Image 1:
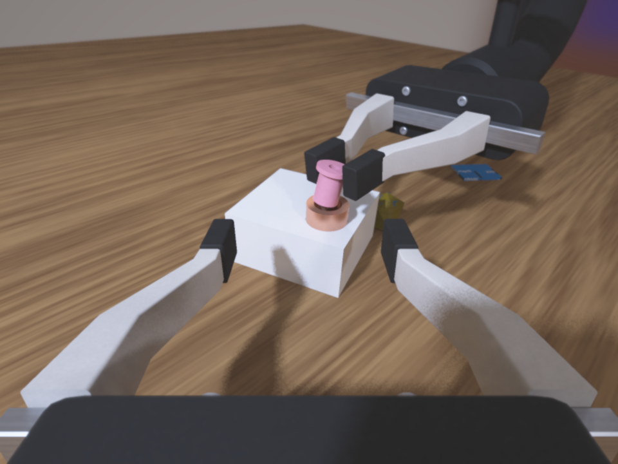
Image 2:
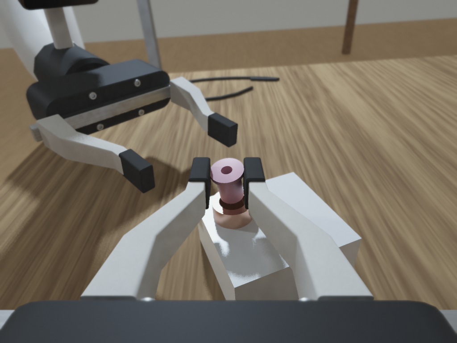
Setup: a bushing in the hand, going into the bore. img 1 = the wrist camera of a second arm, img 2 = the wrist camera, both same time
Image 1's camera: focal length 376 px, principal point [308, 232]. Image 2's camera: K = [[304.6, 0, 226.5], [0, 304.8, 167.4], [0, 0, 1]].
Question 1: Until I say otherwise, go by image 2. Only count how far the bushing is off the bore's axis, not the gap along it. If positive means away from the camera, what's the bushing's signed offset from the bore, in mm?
+2.1 mm
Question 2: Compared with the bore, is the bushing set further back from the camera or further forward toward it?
Further back
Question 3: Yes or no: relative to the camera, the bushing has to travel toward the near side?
Yes
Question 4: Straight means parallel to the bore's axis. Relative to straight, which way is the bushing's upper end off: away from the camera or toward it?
Its upper end is off toward the camera.
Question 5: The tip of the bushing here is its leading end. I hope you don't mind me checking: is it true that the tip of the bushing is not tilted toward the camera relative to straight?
Yes
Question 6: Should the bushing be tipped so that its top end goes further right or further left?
right
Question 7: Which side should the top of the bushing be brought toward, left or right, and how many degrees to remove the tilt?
Right, 6°
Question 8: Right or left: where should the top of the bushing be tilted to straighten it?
right
